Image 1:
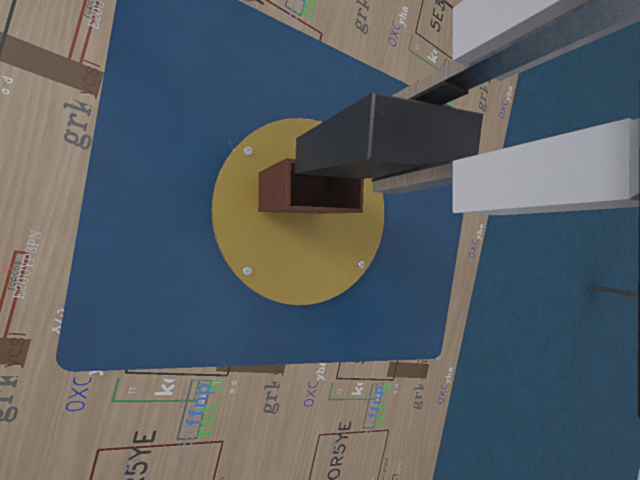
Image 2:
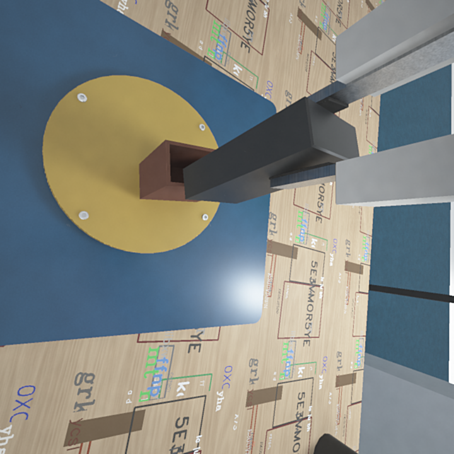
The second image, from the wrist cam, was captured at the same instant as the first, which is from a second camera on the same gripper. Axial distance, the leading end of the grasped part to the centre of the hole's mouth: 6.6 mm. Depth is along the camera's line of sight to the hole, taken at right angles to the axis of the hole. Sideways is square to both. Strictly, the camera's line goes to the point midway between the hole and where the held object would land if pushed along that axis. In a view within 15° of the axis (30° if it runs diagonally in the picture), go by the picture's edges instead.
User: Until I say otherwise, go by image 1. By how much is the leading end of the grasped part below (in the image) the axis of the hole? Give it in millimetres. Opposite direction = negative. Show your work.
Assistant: Tip at (330, 159), hole at (327, 187)
Gap along the axis ≈ 6.6 mm
Pushed straight in, it lands at (325, 161)
Its miss has a component of 25.4 px toward the top of the picture
Scale that way ≈ 1.71 px/mm
Offset = 25.4 / 1.71 = 14.9 mm
Answer: -14.9
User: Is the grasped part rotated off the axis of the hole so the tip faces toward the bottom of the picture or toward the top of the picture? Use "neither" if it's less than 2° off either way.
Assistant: Up
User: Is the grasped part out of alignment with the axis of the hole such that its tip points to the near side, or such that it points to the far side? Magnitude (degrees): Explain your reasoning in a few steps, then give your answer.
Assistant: If it were straight, the grasped part would be seen about 30° from end-on
It's seen about 22° from end-on
Its rear end leans 30 - 22 = 8° to the near side, so its tip points to the far side
Answer: 8° to the far side
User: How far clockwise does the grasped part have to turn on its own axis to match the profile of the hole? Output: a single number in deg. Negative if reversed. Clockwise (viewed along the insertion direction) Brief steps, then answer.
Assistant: Across its tip, its midline runs from (329, 175) to (331, 143)
Matched to the hole, that would run from (329, 175) to (331, 143)
So it's rolled about 0°
Answer: 0
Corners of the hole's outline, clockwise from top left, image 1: (290, 162), (361, 170), (360, 208), (290, 205)
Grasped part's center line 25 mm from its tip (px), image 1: (349, 154)
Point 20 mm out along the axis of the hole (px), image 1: (344, 183)
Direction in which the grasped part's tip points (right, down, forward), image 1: [-0.33, -0.15, 0.93]
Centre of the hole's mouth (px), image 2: (203, 167)
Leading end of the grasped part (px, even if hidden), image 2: (211, 188)
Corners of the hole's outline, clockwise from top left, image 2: (169, 143), (230, 155), (231, 187), (170, 181)
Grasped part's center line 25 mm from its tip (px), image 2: (236, 177)
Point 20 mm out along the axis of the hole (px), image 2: (218, 159)
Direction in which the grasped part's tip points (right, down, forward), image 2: [-0.65, 0.14, 0.75]
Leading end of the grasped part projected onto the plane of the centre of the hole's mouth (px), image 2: (206, 189)
